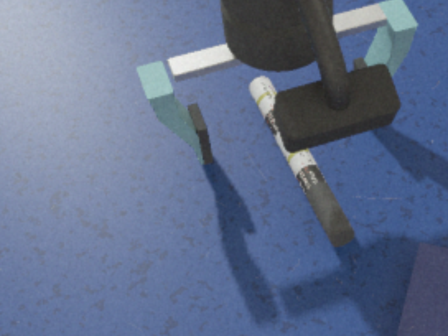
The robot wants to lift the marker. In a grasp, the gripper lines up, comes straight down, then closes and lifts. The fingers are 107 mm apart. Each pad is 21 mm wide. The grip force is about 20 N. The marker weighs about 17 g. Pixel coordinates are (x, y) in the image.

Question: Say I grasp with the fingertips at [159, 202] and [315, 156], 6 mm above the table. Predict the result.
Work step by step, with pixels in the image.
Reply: Way in: clear.
The fingers overlap it by 10 mm from their tips.
Width at the pads: 15 mm
Once gripped, the pads press on it head-on.
Weight: about 17 g
Center of mass: [299, 157], 1 mm horizontally from the middle of where it's gripped
The pads can hold that.
Answer: It's held firmly, and lifts cleanly.
